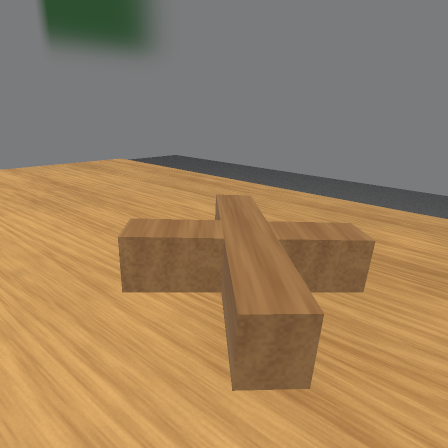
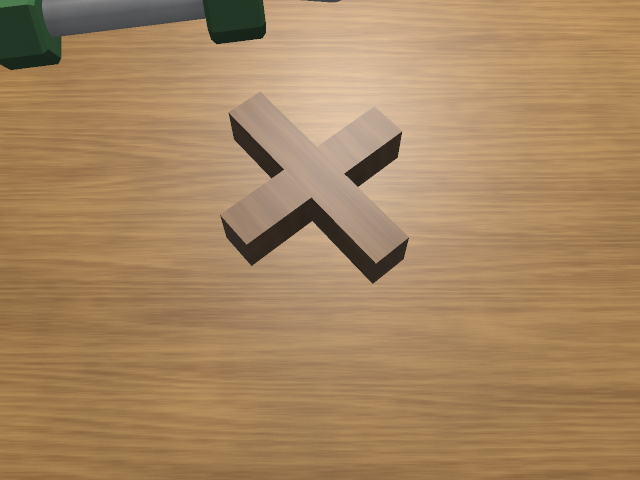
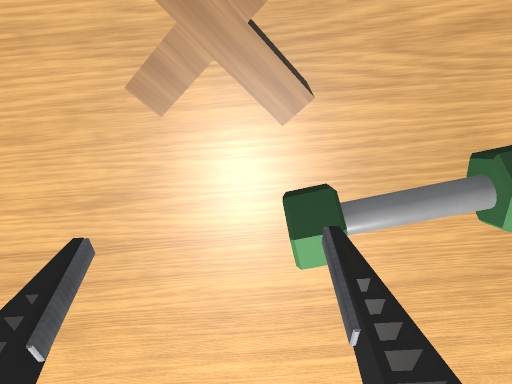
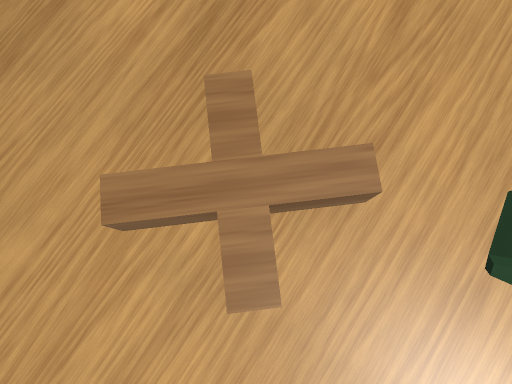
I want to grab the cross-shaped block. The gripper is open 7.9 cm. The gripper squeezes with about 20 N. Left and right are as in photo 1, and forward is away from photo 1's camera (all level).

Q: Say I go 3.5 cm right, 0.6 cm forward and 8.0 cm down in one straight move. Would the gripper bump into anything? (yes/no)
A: no
